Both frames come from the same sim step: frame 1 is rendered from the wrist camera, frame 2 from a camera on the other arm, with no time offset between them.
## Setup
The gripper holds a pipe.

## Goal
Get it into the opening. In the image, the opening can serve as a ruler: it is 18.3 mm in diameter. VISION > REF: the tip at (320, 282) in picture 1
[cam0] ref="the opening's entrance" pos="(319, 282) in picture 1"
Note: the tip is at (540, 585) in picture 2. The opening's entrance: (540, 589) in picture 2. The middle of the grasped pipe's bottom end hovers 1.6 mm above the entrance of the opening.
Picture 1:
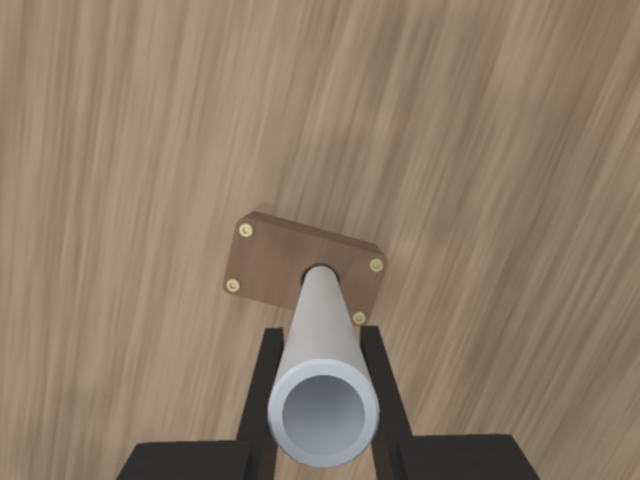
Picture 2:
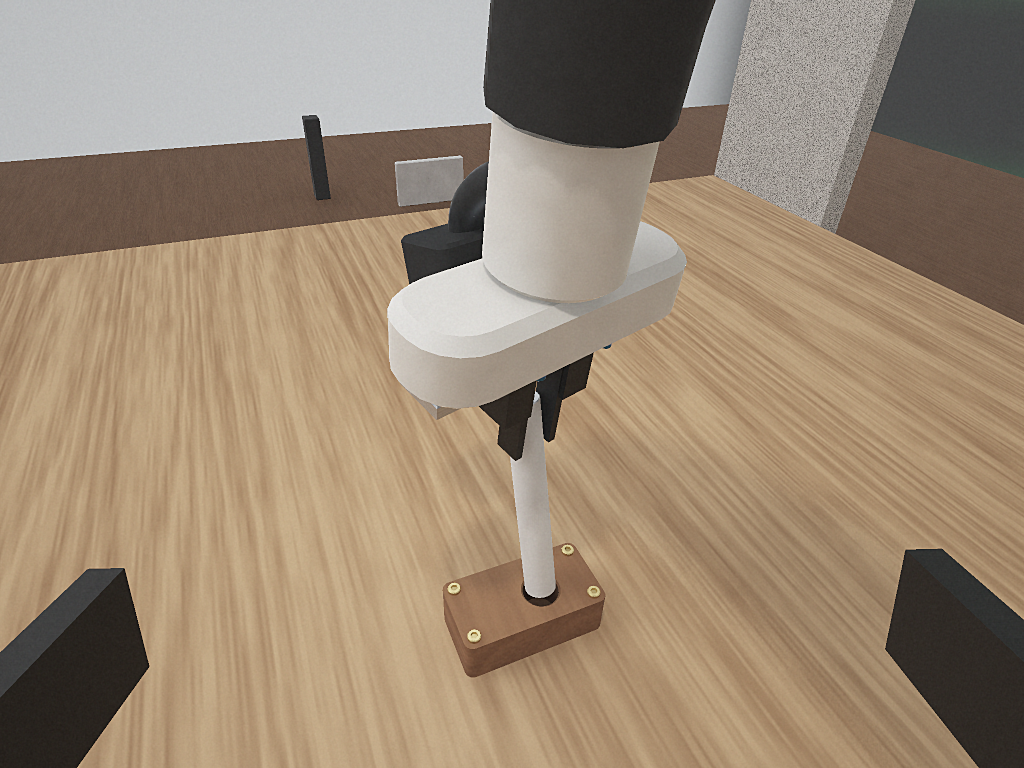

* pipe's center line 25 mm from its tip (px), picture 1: (321, 292)
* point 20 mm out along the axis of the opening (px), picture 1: (320, 299)
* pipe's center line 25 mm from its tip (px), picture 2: (536, 548)
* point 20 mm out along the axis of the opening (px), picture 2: (542, 563)
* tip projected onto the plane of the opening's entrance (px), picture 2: (540, 587)
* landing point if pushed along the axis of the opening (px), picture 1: (320, 281)
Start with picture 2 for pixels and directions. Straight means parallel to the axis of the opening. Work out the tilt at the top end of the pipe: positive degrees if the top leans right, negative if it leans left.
-8°
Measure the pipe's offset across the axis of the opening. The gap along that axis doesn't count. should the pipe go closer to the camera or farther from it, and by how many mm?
closer to the camera, 0.9 mm
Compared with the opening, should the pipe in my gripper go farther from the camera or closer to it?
It should go closer to the camera.
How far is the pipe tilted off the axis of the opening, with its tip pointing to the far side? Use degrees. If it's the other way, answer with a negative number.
-7
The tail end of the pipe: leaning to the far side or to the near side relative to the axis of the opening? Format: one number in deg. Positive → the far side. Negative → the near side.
7
